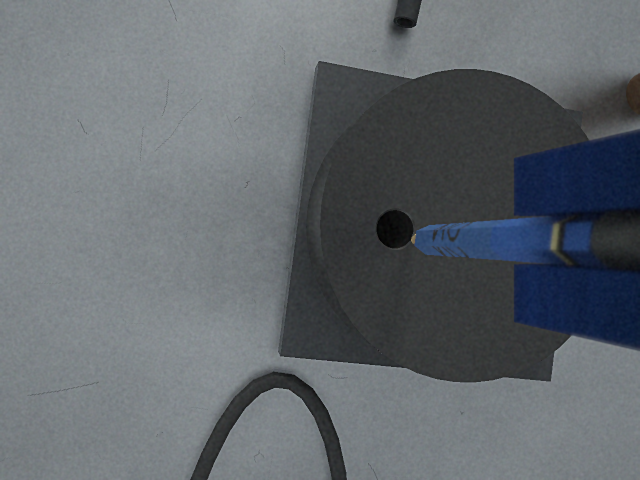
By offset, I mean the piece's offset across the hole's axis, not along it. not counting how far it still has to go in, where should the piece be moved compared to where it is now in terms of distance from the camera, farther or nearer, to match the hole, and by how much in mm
nearer, 4.5 mm

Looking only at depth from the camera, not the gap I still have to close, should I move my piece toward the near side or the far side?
Toward the near side.

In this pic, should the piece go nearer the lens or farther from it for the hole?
Nearer

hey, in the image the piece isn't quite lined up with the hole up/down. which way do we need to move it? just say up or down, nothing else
up

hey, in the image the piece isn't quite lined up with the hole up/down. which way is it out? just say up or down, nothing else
down
